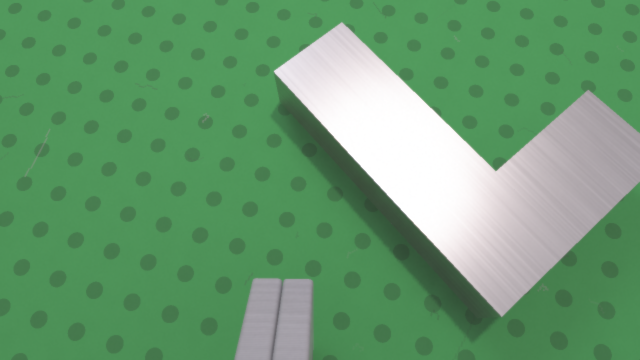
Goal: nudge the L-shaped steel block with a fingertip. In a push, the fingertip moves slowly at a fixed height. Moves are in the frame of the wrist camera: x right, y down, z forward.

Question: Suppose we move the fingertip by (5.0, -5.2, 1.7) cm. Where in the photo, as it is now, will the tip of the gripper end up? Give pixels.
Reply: (472, 103)

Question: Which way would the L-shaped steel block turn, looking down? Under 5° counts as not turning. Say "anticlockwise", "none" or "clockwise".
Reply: clockwise
